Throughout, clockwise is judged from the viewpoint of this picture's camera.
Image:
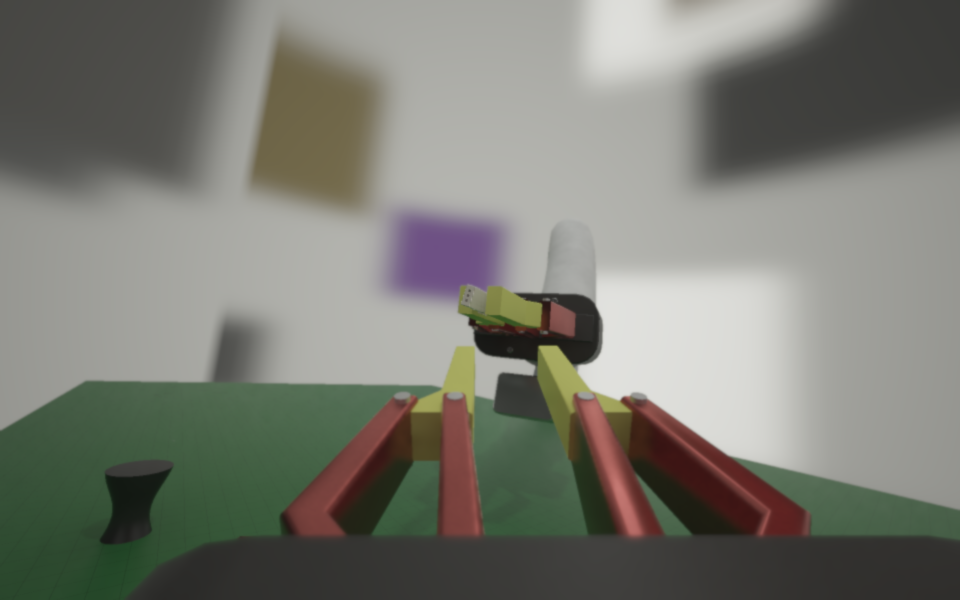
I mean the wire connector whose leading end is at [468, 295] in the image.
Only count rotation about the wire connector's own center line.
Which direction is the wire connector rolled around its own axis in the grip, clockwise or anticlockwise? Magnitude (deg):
14° clockwise
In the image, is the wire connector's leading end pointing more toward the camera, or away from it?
Toward
